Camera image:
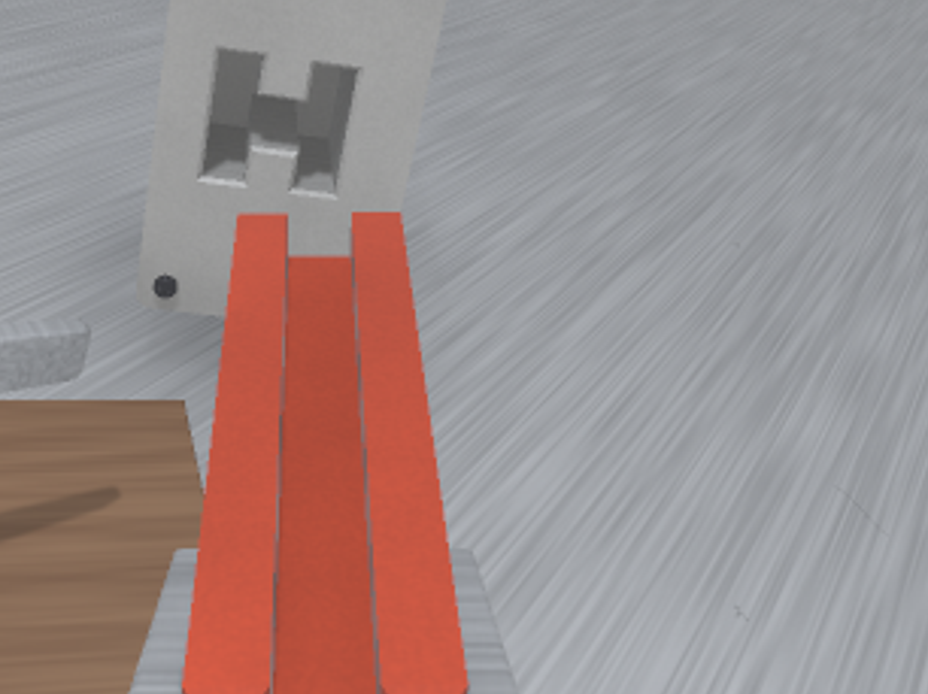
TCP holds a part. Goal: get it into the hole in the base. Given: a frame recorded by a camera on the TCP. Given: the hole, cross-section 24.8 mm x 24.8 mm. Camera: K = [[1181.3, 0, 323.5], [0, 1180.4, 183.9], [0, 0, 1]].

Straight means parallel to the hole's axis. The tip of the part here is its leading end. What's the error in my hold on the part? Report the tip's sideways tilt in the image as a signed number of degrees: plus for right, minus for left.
1.9°
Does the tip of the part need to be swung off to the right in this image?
No.
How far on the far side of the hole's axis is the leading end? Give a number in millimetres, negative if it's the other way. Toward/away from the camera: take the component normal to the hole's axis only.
+9.9
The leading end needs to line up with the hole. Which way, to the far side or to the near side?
near side
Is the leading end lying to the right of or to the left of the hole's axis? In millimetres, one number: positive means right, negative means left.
+5.6
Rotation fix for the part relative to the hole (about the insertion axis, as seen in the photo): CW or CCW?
CW
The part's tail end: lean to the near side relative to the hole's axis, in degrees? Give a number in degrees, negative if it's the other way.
-1.4
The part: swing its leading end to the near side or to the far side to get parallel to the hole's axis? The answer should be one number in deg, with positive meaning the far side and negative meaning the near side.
+1.4
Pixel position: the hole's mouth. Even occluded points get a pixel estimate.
(278, 125)
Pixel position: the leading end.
(319, 280)
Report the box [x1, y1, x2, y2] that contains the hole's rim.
[201, 53, 357, 194]
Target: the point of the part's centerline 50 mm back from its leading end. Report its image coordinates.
(322, 505)
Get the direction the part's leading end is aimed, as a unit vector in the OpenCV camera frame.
[-0.01, -0.45, 0.89]
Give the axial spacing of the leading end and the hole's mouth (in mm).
39.0 mm
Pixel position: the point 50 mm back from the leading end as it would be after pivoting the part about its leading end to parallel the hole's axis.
(335, 496)
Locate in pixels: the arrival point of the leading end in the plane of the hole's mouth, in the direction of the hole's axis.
(311, 173)
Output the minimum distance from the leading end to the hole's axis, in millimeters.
11.4 mm
